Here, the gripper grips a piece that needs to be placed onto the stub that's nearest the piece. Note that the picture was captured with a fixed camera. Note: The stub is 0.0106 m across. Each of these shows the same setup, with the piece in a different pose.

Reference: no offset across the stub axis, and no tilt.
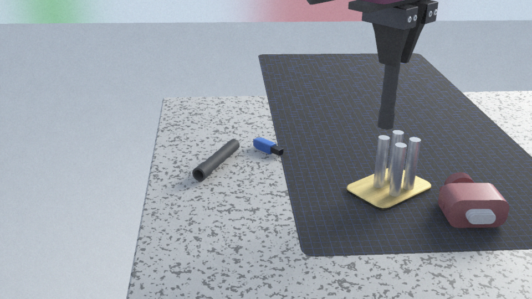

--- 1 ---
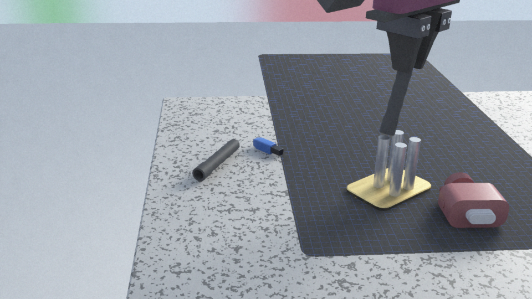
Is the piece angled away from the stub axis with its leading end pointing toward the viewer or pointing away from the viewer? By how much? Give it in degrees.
14° toward

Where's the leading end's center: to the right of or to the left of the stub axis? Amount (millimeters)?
2.0 mm right

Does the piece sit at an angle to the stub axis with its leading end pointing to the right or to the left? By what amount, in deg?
9° left
